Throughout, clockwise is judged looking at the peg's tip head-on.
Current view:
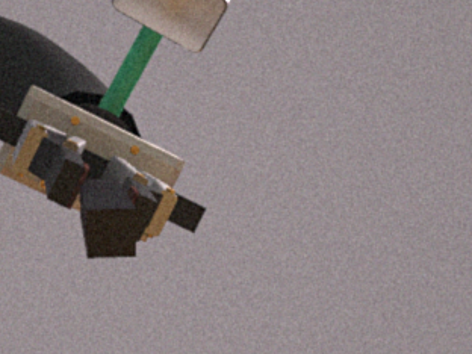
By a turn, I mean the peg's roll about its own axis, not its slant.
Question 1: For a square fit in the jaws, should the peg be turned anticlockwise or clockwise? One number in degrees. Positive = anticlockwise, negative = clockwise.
-27
